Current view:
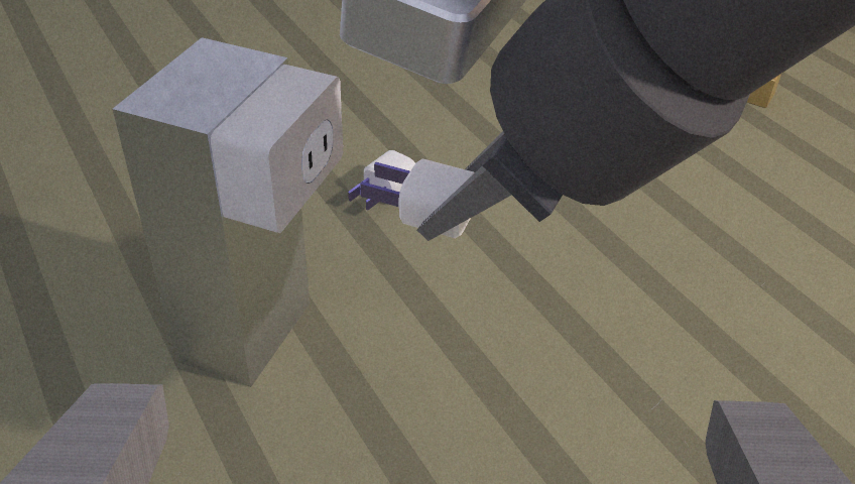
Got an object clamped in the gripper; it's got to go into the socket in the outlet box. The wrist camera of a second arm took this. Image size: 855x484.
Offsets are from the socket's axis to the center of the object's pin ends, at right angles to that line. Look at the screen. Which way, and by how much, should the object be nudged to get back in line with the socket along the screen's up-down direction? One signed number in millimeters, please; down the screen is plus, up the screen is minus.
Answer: -5 mm
